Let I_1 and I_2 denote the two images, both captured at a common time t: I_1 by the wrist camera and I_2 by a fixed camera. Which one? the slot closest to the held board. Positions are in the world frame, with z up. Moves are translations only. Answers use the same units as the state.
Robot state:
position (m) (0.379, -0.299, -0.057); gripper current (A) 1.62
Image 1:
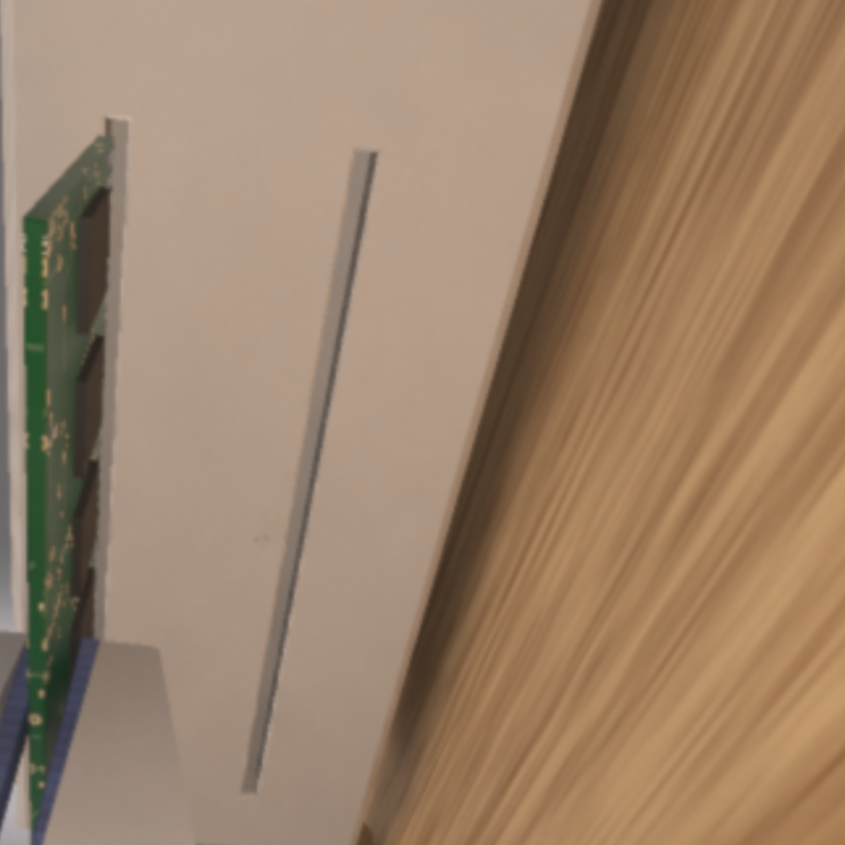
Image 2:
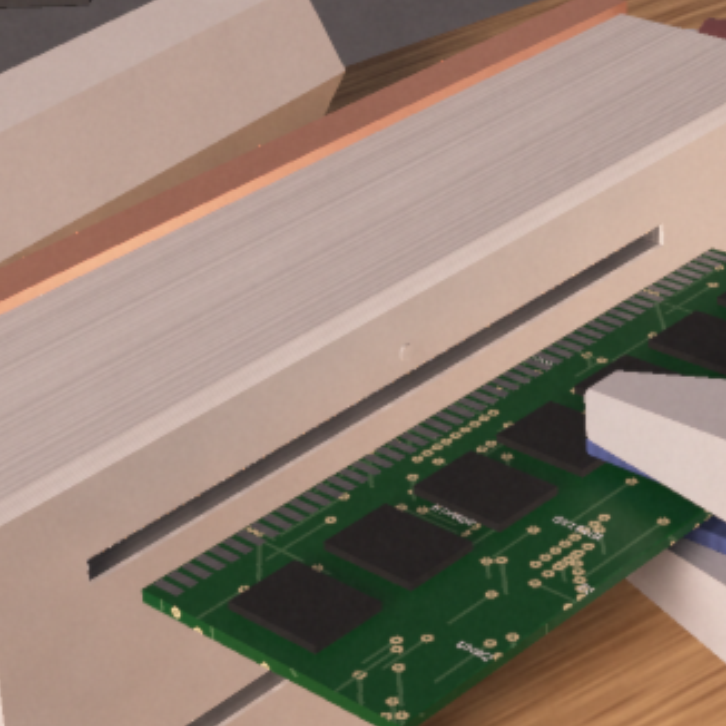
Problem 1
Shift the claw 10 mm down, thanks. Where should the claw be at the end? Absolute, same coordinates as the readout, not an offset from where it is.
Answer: (0.379, -0.299, -0.067)
